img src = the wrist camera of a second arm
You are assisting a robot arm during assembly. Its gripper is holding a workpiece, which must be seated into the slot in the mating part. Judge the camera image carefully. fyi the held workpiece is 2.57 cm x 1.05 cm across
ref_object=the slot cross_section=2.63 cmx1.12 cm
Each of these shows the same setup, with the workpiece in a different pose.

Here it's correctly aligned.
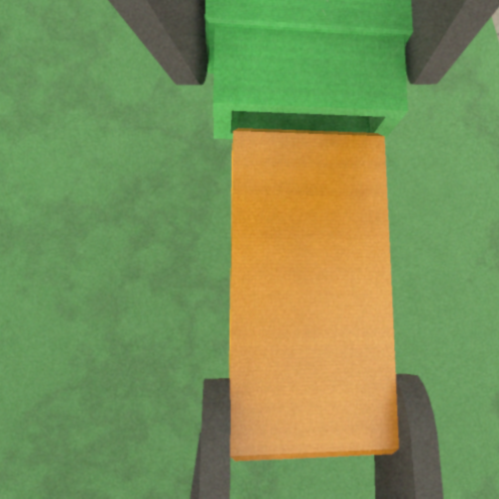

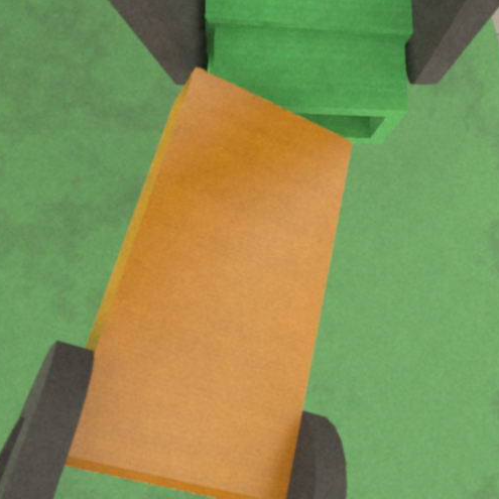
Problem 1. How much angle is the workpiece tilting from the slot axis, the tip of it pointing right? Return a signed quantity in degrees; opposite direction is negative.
12
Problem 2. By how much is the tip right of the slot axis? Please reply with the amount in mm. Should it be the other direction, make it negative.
-6.7
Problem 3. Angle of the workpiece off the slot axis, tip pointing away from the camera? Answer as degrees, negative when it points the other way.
14
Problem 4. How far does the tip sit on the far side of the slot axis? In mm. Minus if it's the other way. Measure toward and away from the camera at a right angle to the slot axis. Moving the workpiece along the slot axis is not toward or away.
-14.3
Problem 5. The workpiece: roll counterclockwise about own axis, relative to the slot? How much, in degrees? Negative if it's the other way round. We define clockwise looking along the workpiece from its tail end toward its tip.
-19
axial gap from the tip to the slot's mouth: 4.2 mm

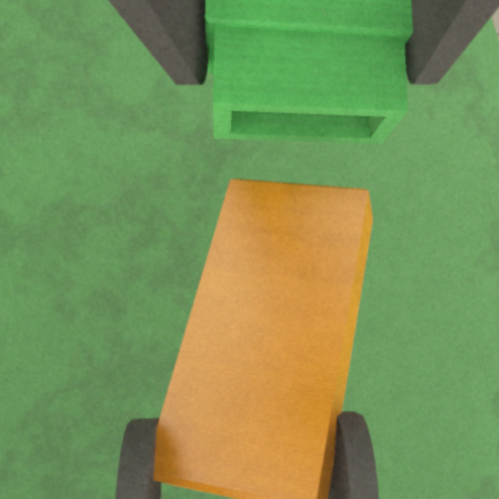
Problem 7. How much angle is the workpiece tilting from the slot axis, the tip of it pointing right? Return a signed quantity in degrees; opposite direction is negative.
12
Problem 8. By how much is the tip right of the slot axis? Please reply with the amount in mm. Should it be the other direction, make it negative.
-0.6
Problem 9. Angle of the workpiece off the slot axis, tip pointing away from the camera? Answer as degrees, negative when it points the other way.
15
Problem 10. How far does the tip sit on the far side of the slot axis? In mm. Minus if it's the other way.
8.3
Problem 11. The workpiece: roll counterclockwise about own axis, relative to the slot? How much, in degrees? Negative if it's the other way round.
19
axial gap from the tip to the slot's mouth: 10.8 mm

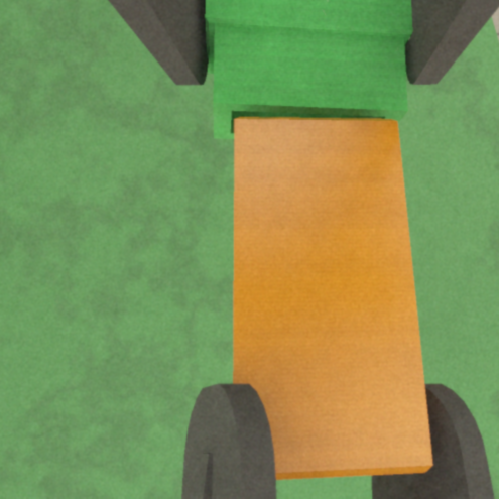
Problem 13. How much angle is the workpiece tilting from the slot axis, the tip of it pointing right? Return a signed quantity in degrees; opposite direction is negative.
-1
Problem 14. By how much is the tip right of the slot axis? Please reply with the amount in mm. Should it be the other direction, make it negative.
1.4
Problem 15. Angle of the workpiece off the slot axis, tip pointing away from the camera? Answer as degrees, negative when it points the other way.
8
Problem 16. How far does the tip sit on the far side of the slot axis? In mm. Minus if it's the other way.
-7.1
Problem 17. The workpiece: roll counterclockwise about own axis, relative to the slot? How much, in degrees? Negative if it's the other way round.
3
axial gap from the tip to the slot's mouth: 3.7 mm

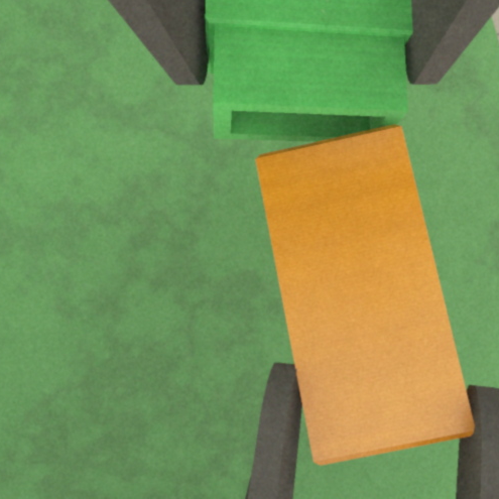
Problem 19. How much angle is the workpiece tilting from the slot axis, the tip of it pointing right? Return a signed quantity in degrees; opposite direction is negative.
-10
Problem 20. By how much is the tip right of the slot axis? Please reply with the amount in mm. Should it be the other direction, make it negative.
4.1
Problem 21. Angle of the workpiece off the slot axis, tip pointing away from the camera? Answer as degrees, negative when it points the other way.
-2
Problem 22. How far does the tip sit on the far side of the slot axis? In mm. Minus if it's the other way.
2.4
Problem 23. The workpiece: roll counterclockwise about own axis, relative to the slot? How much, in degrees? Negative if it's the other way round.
14
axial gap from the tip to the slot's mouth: 3.2 mm

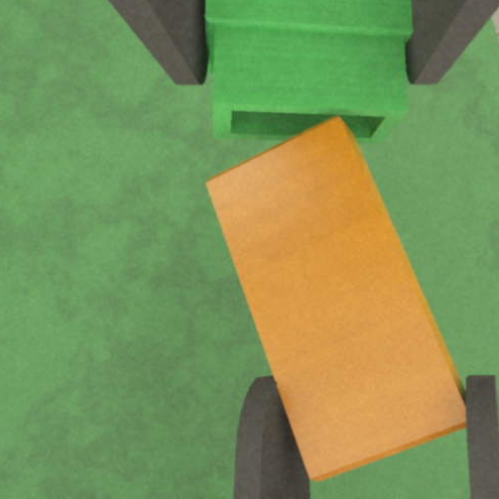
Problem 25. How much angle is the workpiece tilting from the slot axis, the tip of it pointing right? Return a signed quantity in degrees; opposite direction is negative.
-20
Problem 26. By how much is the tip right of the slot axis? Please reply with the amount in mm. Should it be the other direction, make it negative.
-4.7
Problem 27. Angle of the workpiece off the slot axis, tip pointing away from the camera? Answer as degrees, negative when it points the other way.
5
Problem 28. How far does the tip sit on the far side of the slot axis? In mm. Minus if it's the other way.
0.7
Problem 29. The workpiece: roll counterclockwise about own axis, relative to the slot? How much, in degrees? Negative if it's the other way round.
26
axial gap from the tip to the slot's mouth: 5.1 mm

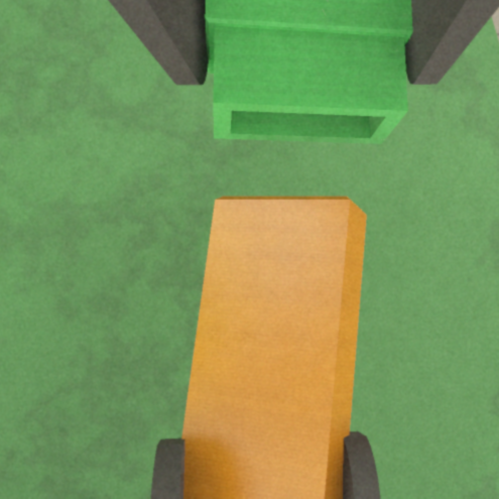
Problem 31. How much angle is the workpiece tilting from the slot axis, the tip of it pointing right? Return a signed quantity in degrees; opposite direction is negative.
7
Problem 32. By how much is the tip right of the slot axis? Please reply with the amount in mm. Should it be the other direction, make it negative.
-2.7
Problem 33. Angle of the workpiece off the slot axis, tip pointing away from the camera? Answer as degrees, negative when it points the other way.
1
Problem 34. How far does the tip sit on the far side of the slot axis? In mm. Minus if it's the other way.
6.0
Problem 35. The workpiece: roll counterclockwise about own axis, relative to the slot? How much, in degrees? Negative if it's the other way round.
29
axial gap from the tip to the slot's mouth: 12.7 mm

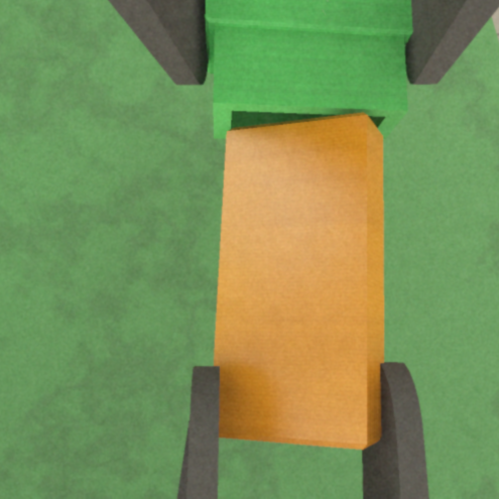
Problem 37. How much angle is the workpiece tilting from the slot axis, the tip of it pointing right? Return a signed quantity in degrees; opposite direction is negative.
2
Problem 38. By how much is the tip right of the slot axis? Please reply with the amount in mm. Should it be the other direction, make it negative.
-0.1
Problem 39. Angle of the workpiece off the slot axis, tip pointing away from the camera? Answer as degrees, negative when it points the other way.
0
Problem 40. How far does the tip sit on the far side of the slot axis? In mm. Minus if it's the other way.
0.1
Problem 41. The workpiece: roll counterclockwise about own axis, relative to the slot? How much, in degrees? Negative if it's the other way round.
29
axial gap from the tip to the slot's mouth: 0.6 mm
